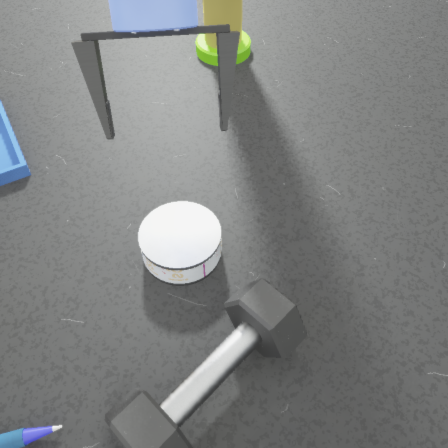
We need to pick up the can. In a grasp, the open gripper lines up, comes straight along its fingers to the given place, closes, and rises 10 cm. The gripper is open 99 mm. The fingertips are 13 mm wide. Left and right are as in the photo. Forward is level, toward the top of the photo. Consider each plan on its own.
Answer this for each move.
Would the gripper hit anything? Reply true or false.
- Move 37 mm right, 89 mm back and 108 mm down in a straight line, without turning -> true
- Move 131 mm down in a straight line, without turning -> true
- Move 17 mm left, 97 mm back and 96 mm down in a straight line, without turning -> true
